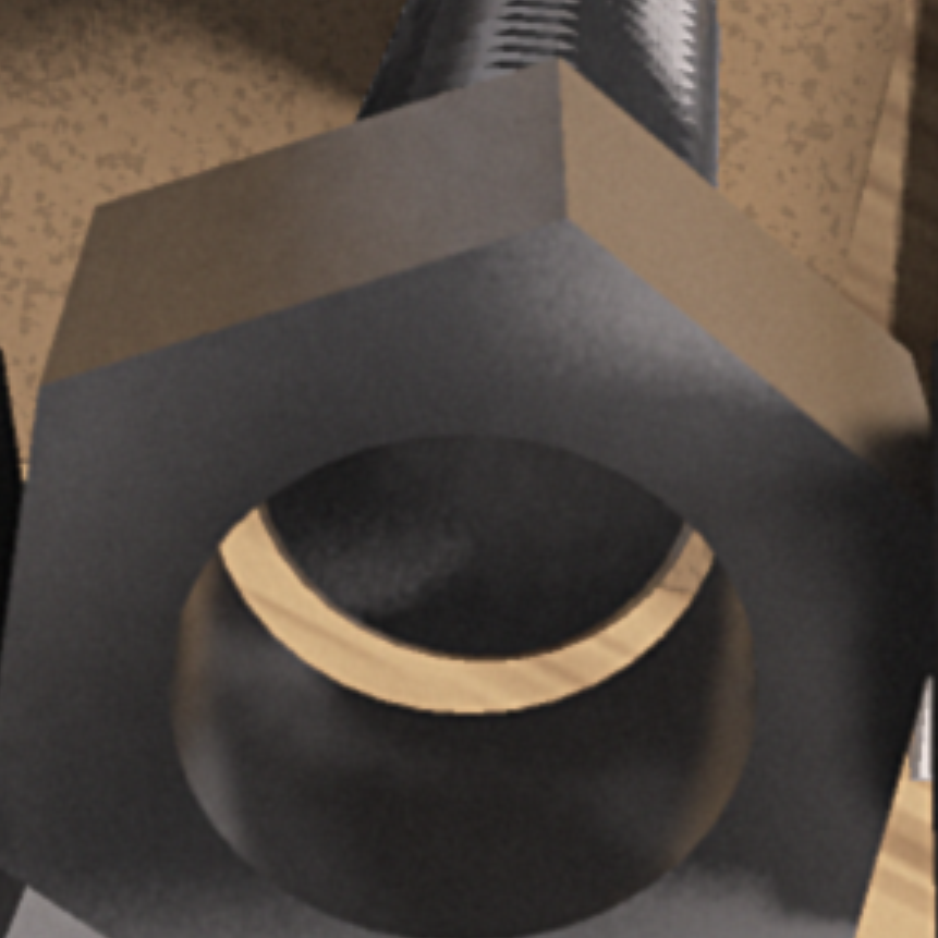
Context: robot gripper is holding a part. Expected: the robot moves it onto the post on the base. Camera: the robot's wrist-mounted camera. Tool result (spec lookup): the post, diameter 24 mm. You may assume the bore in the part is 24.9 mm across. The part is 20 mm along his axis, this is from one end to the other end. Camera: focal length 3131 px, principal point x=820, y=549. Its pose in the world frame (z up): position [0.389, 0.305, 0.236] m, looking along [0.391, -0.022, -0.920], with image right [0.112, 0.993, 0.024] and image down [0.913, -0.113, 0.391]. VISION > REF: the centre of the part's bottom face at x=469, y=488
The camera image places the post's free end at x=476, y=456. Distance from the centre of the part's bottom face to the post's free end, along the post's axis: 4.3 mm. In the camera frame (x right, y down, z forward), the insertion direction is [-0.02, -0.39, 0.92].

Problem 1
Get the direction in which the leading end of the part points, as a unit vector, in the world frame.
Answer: [-0.08, -0.06, -1.00]
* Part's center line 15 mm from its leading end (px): x=467, y=638

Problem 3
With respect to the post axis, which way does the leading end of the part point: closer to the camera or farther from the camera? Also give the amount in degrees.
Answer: 3.2° closer

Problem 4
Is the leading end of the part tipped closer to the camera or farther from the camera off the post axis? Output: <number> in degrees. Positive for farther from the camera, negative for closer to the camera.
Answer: -3.2
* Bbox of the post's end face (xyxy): [255, 247, 695, 655]

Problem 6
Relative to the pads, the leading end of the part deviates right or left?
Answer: Left

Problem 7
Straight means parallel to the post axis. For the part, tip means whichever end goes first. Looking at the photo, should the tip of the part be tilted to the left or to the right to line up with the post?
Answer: To the right.

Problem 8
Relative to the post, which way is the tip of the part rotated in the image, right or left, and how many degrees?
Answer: Left, 4.7 degrees
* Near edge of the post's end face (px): x=519, y=252
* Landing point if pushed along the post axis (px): x=476, y=456
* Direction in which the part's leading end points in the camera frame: [-0.09, -0.46, 0.89]
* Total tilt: 5.7°
